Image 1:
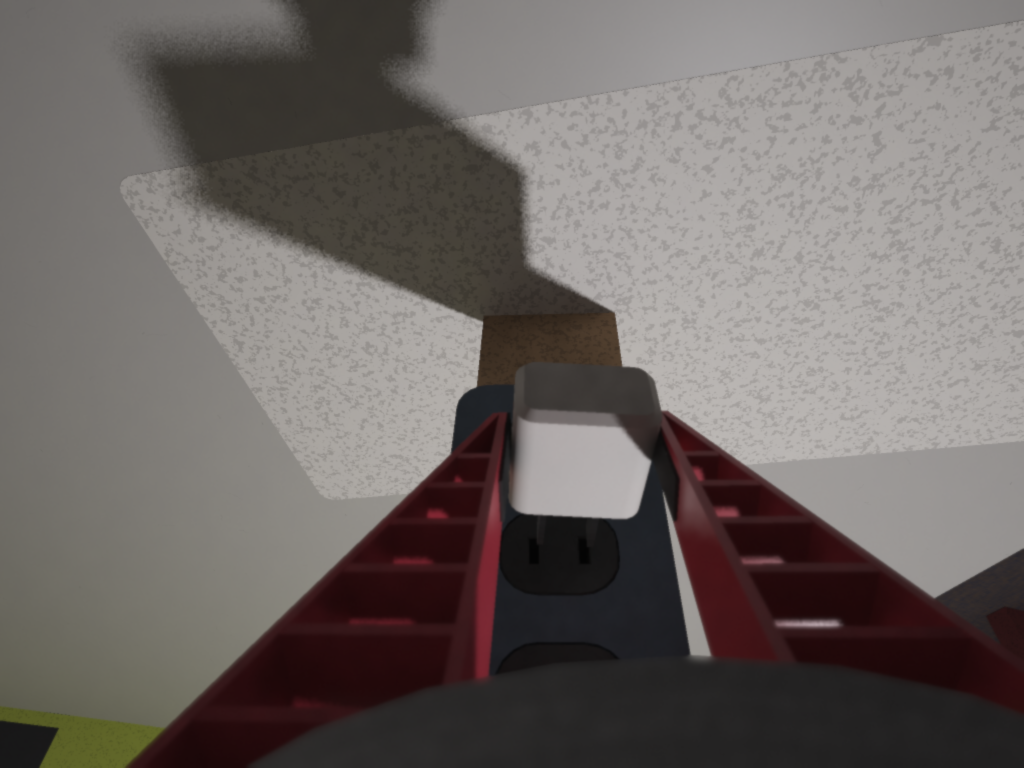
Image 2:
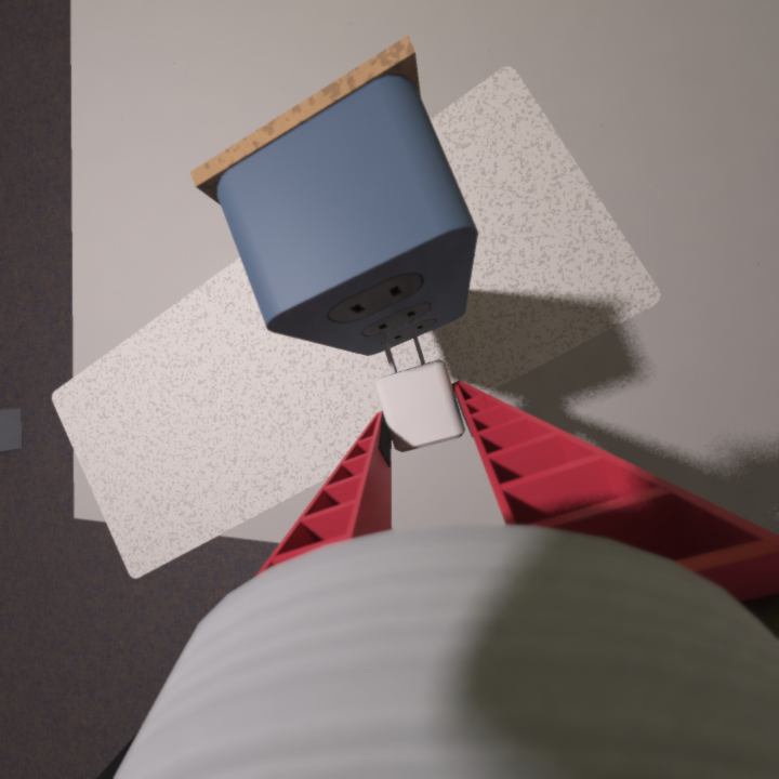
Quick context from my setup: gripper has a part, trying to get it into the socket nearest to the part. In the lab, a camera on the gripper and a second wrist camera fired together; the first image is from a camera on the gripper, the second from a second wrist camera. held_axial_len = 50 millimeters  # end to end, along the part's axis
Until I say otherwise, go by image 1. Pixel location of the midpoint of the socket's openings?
(558, 550)

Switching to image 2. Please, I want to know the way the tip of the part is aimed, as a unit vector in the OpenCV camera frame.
[-0.30, -0.95, -0.04]

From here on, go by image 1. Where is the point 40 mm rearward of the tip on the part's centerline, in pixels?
(582, 422)

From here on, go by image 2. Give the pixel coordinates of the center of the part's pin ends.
(396, 327)

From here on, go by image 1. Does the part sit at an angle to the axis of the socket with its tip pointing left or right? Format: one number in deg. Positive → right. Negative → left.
-5

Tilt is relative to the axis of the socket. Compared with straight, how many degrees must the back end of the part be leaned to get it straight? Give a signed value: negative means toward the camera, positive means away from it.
-5°

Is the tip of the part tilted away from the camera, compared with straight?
No

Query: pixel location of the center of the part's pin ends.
(564, 536)

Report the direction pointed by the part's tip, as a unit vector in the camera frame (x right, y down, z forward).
[-0.04, 0.77, 0.64]

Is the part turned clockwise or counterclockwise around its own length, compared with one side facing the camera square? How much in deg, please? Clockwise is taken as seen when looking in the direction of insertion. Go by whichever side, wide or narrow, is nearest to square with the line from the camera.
Counterclockwise, 9°

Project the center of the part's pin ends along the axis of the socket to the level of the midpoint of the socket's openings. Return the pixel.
(564, 540)

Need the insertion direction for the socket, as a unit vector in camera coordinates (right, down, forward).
[0.05, 0.71, 0.70]

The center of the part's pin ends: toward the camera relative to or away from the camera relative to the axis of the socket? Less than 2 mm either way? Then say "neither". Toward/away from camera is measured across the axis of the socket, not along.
Away

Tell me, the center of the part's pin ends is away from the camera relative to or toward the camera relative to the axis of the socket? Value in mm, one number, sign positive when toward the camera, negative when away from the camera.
-2.9

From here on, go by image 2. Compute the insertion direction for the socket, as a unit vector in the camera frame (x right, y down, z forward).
[-0.37, -0.93, 0.06]

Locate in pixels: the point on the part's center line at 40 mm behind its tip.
(424, 417)

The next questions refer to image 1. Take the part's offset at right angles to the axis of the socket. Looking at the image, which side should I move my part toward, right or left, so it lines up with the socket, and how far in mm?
Left, 1.4 mm

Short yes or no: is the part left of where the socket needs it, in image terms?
No

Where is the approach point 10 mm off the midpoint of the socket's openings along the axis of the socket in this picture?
(558, 528)

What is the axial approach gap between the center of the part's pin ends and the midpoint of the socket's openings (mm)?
1.9 mm

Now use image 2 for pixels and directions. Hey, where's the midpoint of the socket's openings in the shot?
(396, 320)

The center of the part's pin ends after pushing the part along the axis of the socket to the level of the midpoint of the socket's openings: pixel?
(394, 323)
